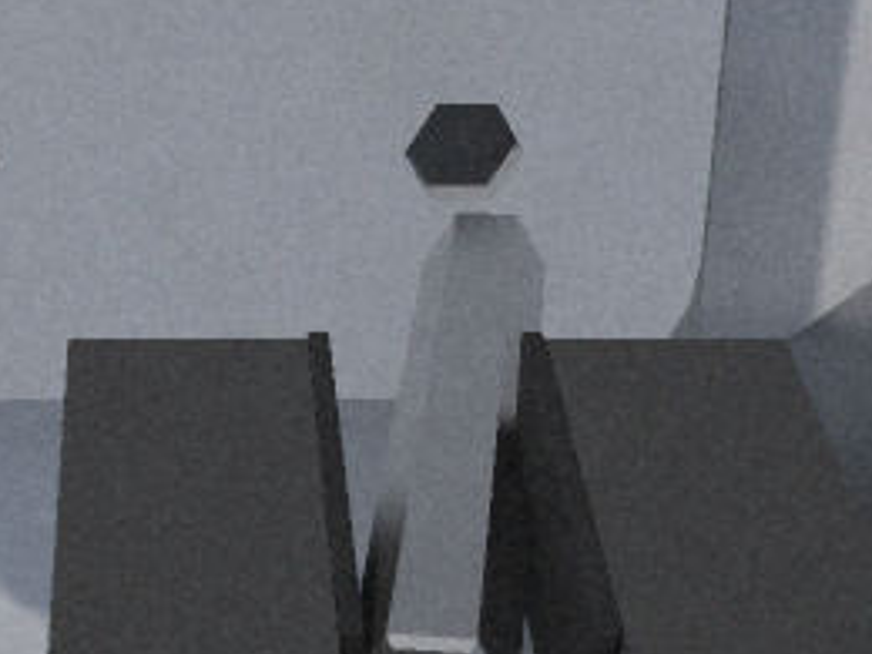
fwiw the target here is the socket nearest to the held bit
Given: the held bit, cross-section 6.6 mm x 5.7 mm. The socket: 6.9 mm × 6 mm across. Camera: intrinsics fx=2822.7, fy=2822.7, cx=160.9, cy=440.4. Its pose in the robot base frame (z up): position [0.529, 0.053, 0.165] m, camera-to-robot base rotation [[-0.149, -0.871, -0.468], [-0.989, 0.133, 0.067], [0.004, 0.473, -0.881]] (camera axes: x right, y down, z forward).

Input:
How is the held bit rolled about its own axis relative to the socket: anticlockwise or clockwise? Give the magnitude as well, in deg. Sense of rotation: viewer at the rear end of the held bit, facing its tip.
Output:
0°
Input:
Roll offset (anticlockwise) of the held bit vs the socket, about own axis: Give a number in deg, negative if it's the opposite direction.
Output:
0
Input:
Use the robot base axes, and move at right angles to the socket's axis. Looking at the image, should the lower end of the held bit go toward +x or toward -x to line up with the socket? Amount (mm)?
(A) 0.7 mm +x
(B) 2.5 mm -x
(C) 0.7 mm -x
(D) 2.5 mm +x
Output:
D
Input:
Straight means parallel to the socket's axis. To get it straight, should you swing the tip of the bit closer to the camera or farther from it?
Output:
closer
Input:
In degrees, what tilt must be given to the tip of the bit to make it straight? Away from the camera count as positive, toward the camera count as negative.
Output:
-9°
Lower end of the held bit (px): (484, 261)
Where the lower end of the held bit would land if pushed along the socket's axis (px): (467, 193)
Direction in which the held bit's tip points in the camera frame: [0.14, -0.36, 0.92]
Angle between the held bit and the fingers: 11°
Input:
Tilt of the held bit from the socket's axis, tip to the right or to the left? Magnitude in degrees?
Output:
6° right
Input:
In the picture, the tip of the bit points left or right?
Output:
right
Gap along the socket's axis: 9.5 mm
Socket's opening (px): (464, 153)
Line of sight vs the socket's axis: 23°
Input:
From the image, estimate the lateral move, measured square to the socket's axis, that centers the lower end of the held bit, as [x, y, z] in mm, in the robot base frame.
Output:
[2.5, -0.1, 0.0]
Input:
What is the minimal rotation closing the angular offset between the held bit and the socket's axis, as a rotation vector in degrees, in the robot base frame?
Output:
[7, -8, 0]
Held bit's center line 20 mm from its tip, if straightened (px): (528, 433)
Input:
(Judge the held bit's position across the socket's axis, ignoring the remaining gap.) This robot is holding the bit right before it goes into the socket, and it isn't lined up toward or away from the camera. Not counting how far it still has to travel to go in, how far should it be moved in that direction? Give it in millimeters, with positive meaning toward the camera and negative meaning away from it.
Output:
+2.4 mm
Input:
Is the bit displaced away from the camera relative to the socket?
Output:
Yes
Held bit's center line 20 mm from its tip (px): (468, 385)
